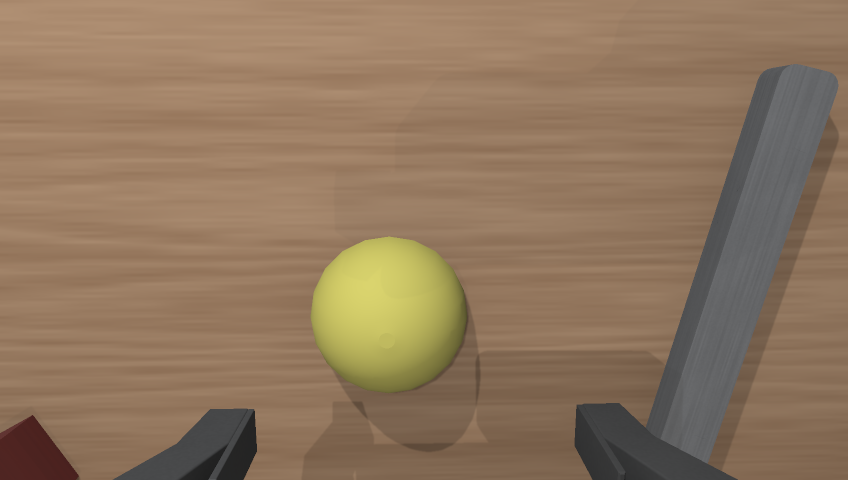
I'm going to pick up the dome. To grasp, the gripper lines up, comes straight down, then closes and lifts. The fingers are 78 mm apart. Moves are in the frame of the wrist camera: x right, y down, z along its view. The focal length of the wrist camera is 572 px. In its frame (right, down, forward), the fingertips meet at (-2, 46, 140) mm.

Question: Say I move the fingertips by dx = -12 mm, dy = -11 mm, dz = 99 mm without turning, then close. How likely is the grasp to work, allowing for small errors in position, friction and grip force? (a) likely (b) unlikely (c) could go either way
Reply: c

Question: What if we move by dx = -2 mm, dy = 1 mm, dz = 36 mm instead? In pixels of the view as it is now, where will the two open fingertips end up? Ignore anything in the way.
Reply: (285, 392) and (539, 389)
